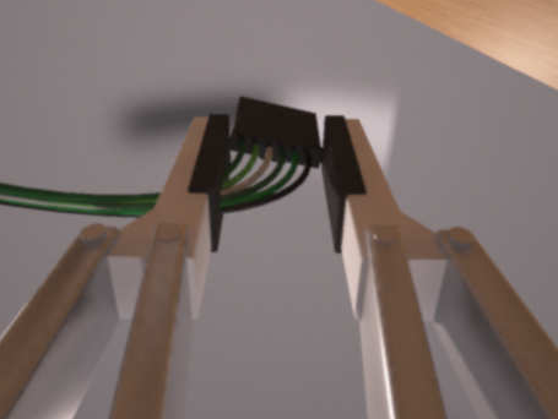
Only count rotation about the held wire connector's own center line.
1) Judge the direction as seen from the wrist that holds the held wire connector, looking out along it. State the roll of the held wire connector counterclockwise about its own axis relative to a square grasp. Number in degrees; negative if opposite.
-14
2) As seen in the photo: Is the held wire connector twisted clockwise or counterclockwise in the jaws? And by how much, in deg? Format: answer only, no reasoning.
clockwise, 14°
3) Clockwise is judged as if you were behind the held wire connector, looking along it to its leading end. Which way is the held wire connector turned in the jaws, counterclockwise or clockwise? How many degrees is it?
clockwise, 14°
